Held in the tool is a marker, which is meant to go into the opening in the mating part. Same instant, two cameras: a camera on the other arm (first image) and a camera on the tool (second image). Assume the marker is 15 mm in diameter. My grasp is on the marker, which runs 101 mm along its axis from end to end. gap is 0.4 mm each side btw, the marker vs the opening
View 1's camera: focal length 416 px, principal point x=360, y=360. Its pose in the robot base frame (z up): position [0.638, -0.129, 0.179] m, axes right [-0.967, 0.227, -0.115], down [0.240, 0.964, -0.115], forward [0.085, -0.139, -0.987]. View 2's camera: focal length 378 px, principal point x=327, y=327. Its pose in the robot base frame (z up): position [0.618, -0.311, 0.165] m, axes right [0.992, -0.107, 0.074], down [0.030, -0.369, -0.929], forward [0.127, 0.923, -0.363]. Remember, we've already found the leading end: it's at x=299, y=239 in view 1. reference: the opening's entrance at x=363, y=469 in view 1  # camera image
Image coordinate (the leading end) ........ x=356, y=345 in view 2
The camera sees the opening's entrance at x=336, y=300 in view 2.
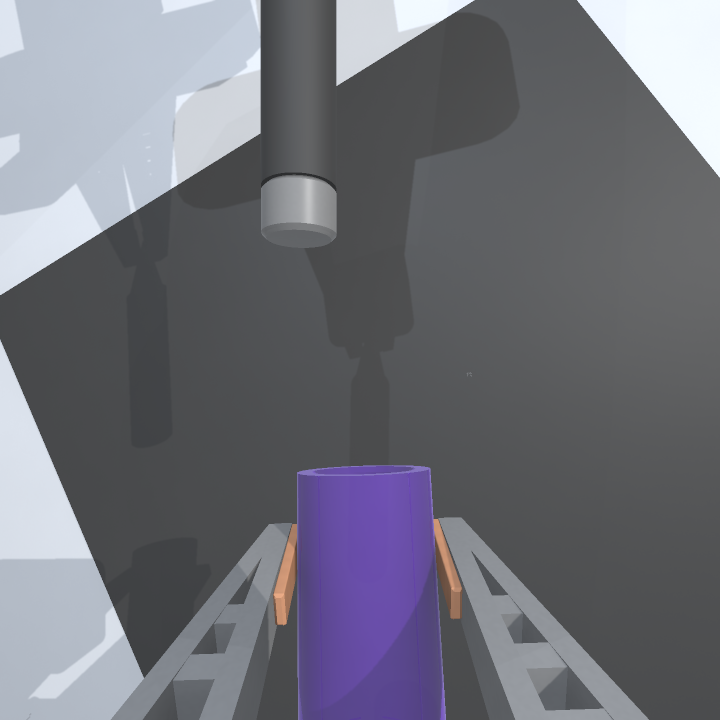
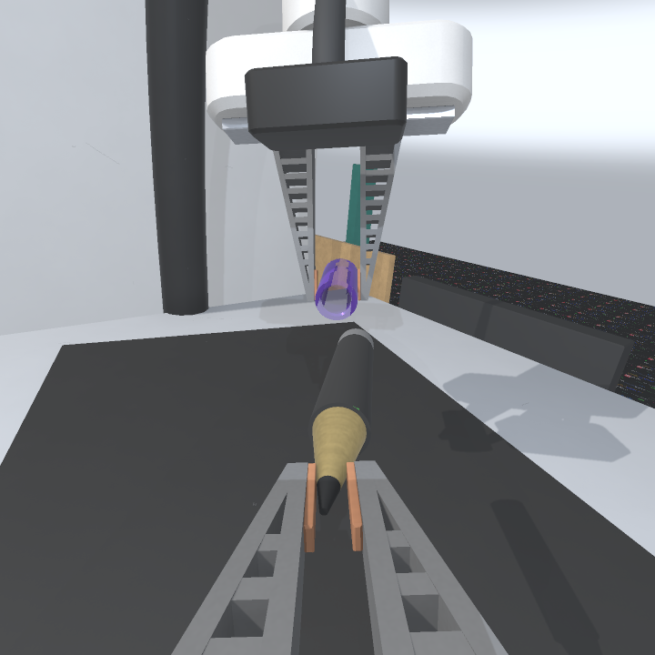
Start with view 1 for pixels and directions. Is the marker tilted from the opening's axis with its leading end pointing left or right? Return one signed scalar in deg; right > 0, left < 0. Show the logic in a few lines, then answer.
Leading end at x=299, y=239
30 mm back along its center line: x=299, y=88
If it were straight, that would be at x=298, y=109
The difference has a component of 2.8 px right
At about 4.88 px/mm, that's 2.8 / 4.88 = 0.6 mm
Its rear end leans asin(0.6 / 30) = 1° that way, so its leading end points left
Final answer: -1
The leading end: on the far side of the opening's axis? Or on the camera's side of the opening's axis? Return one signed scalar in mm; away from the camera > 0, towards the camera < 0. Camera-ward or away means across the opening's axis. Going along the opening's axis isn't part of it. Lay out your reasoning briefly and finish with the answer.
View 1: leading end at x=299, y=239, opening at x=363, y=469
View 2: leading end at x=356, y=345, opening at x=336, y=300
Let g be the gap along the axis, d the offset away from view 1's camera, and s the offset to the right in view 1
s ≈ -11.0 mm
In view 1 it looks 45.0 mm out along the axis: 1.0 g + 0.07 d + 0.01 s = 45.0
In view 2 it looks 17.0 mm out along the axis: 0.36 g + 0.9 d + 0.26 s = 17.0
Solving: g = 44.8 mm, d = 4.1 mm
Final answer: 4.1
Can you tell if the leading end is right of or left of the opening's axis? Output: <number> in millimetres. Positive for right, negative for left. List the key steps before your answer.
Leading end at x=299, y=239, opening at x=363, y=469
Gap along the axis ≈ 44.9 mm
Pushed straight in, it lands at x=300, y=470
Its miss has a component of 62.8 px left
Scale that way ≈ 5.69 px/mm
Offset = 62.8 / 5.69 = 11.0 mm
Final answer: -11.0
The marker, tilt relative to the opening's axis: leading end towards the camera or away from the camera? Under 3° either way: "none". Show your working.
If it were straight, the marker would be seen about 117° from end-on
It's seen about 105° from end-on
Its rear end leans 117 - 105 = 12° towards the camera, so its leading end points away from the camera
Final answer: away
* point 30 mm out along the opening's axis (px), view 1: x=357, y=303
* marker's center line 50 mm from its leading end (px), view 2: x=347, y=391
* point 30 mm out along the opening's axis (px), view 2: x=331, y=323
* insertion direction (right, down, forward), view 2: [0.09, -0.42, 0.90]
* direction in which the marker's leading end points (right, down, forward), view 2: [0.13, -0.23, 0.96]
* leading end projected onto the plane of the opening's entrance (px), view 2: x=357, y=306
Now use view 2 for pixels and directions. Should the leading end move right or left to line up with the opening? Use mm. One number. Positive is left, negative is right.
11.6
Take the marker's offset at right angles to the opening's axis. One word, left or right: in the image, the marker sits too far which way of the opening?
right
